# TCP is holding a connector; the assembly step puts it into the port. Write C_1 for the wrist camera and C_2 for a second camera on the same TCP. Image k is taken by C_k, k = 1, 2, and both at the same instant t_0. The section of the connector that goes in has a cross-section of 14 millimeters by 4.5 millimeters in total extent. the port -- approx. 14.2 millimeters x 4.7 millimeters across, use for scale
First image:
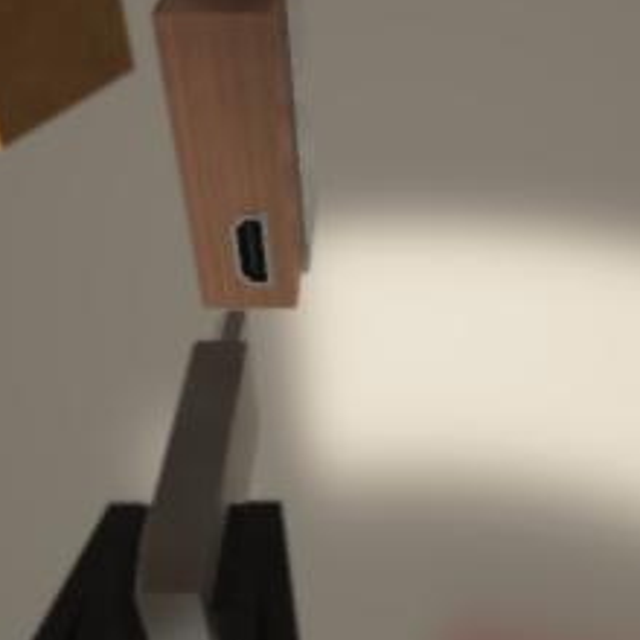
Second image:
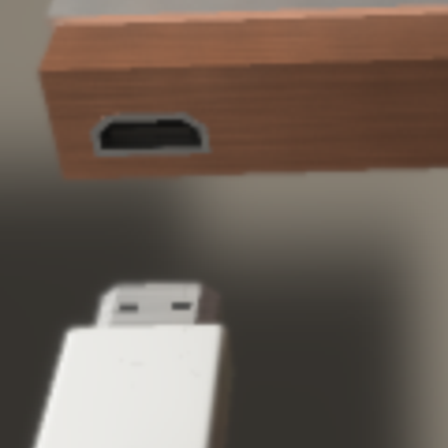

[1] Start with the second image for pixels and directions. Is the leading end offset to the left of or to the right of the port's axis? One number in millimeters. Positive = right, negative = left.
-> 6.1
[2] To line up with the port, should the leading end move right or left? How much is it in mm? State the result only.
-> 6.1 mm left
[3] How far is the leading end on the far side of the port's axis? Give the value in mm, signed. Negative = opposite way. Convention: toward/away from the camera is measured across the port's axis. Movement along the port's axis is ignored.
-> 0.3
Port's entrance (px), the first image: (251, 251)
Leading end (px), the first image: (236, 343)
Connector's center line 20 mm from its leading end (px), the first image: (216, 440)
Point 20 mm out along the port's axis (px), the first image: (237, 321)
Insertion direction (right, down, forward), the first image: [-0.01, -0.62, 0.79]
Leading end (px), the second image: (162, 296)
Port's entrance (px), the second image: (149, 134)
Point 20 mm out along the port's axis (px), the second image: (128, 222)
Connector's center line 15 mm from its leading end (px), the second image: (145, 387)
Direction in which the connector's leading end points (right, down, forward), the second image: [-0.01, -0.62, 0.79]
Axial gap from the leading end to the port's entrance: 32.0 mm
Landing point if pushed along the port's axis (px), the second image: (191, 146)
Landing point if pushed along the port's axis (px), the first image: (260, 226)
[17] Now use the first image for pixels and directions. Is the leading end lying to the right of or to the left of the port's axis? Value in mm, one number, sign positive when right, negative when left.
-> 0.6
